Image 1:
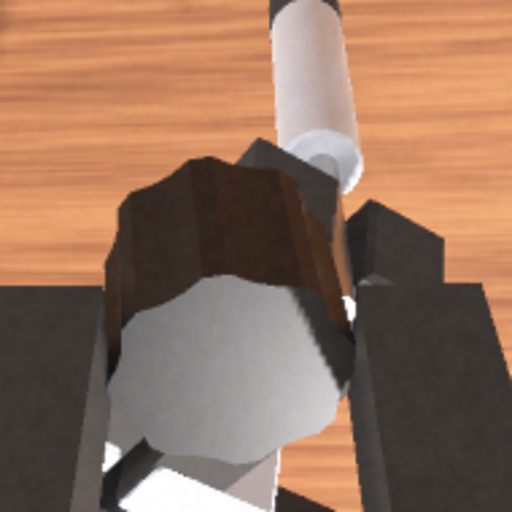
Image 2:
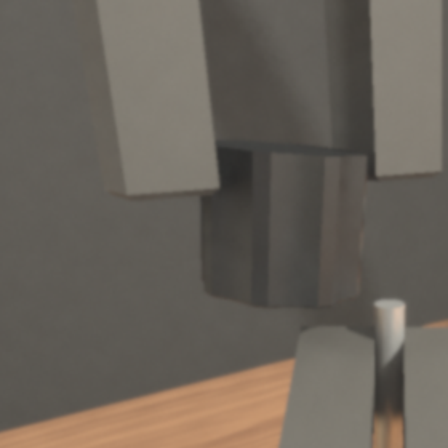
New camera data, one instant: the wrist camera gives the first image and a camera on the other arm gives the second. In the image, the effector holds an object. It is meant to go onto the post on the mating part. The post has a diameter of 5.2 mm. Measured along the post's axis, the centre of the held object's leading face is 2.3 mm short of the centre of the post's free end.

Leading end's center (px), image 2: [280, 288]
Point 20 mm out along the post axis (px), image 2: [390, 186]
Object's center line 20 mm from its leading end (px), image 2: [283, 169]
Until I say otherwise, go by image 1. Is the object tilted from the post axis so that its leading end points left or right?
Left
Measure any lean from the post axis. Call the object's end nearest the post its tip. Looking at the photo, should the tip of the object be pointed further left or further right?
It should be pointed further right.
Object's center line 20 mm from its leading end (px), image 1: [229, 355]
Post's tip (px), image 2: [389, 304]
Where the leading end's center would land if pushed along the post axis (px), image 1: [215, 241]
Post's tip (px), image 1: [336, 311]
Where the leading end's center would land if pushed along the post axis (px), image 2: [281, 301]
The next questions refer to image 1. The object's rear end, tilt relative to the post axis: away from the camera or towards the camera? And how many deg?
0°
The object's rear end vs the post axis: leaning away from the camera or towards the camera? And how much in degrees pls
0°
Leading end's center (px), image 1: [215, 252]
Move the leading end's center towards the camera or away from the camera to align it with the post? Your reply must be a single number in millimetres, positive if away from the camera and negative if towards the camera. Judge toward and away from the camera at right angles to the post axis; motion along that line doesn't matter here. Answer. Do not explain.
12.2
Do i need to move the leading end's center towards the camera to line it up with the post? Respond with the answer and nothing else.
No
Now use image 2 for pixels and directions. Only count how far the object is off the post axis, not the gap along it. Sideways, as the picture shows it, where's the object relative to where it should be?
Too far left
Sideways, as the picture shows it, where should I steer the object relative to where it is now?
Further right
